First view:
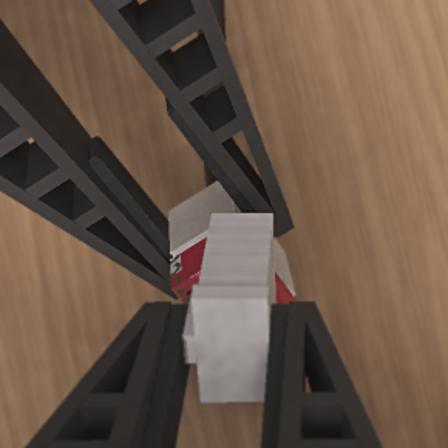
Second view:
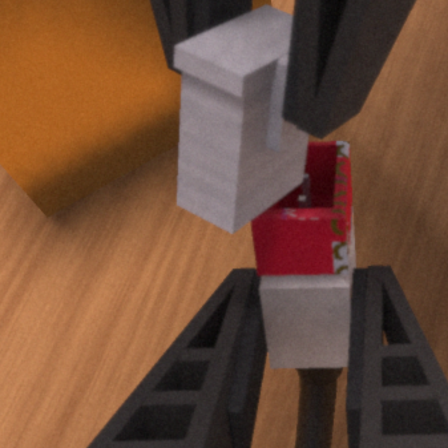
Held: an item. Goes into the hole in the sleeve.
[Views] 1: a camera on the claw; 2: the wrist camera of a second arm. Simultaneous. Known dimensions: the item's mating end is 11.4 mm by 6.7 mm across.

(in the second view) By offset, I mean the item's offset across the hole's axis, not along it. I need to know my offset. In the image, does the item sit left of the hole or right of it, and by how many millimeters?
Left of it, 6.4 mm
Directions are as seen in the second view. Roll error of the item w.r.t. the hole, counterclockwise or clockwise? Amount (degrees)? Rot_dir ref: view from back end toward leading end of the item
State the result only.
30 deg clockwise
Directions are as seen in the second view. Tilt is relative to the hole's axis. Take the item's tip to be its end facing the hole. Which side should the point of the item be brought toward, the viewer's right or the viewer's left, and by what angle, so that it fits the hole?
The viewer's right, 10°
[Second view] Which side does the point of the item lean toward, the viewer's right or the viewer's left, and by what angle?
The viewer's left, 10°
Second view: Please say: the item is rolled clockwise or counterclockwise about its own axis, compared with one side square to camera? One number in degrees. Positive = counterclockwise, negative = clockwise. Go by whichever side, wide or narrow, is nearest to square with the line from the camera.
-35
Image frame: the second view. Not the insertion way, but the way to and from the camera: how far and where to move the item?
6.6 mm farther from the camera
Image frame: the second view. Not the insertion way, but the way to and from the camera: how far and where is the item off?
6.6 mm too close to the camera
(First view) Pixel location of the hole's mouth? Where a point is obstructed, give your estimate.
(240,312)
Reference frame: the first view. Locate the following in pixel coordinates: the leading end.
(244,255)
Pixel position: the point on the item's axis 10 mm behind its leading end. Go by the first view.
(238,307)
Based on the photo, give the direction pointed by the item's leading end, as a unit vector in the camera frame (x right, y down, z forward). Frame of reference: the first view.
[-0.01, -0.54, 0.84]
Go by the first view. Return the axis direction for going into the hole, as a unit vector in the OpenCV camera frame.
[-0.17, -0.44, 0.88]
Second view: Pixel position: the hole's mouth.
(302,175)
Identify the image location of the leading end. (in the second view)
(241,195)
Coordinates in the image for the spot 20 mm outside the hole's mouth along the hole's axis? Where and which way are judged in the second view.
(287,3)
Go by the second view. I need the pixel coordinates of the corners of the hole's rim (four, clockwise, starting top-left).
(274,146), (338,145), (333,208), (263,209)
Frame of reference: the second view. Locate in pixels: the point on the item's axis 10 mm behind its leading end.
(249,109)
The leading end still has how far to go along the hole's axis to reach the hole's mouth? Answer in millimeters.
3.0 mm
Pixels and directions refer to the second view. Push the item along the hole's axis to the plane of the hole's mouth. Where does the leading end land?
(245,219)
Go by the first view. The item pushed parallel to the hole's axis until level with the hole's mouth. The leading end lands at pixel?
(242,243)
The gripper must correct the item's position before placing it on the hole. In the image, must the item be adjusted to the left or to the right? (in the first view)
To the left
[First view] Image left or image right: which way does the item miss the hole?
Image right
